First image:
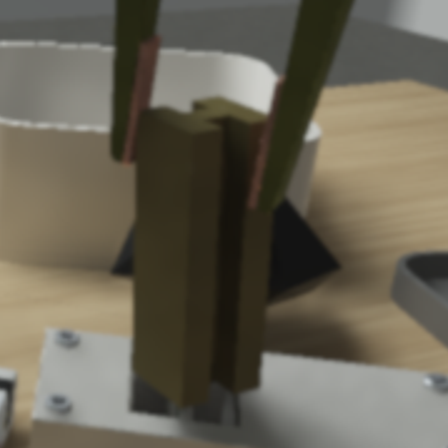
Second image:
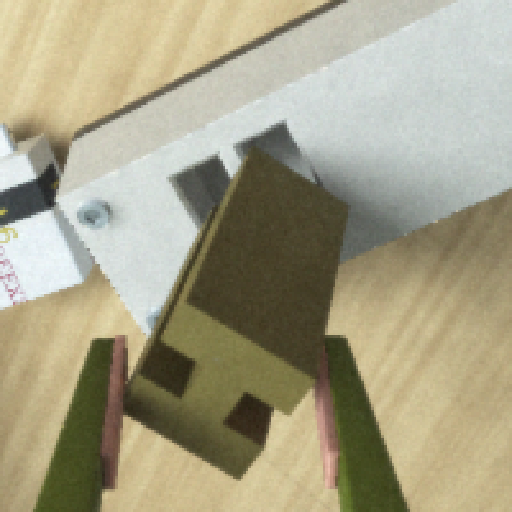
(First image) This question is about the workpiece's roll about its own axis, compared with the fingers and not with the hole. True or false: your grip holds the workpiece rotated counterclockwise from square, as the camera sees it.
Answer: False
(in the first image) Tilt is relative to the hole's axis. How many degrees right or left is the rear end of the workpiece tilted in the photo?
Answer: 6.5° left.
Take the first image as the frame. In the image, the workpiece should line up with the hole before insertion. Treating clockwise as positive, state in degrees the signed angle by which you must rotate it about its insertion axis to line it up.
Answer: +32.6°
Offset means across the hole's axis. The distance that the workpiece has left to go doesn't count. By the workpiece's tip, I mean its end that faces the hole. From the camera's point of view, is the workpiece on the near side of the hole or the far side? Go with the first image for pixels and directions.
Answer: The near side.
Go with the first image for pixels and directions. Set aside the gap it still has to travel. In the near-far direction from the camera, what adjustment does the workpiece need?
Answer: Move it farther from the camera.
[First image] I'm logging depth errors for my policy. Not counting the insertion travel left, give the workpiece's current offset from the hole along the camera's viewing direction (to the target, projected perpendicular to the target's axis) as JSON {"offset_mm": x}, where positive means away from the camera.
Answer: {"offset_mm": -2.2}
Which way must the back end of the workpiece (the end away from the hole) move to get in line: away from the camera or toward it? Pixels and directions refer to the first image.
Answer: Toward it
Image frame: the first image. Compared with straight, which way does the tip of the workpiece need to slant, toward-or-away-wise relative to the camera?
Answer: Away from the camera
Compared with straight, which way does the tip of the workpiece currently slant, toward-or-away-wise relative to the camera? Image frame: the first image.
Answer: Toward the camera
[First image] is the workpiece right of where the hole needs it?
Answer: yes
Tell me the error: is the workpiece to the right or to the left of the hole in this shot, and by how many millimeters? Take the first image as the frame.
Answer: To the right, 2.2 millimeters
